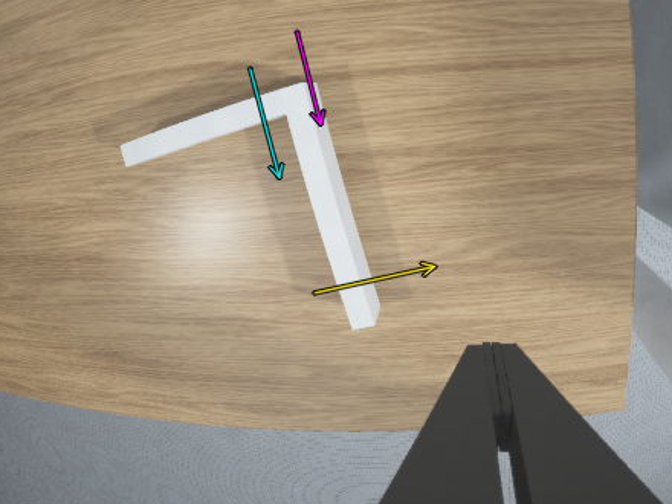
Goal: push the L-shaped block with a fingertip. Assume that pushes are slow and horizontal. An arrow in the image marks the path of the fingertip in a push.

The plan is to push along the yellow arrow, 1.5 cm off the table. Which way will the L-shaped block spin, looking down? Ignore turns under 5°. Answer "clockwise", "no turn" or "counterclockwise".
counterclockwise
